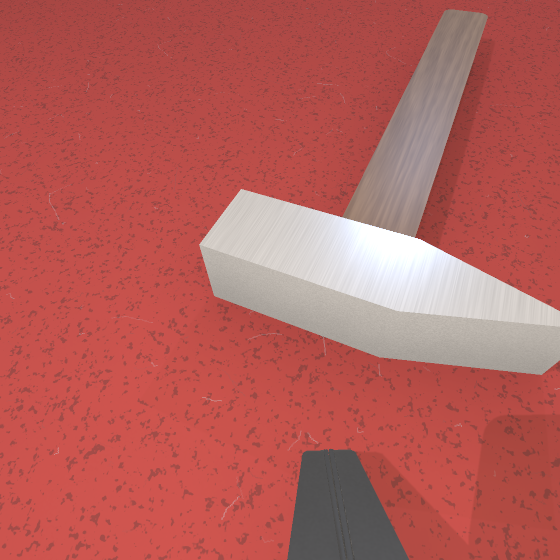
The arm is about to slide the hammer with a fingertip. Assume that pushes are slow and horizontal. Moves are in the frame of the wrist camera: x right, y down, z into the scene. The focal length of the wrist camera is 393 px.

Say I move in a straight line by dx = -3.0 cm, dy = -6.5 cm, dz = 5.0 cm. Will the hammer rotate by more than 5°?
Yes.

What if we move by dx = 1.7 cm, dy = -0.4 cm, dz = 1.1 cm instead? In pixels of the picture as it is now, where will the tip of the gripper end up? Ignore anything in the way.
(381, 424)
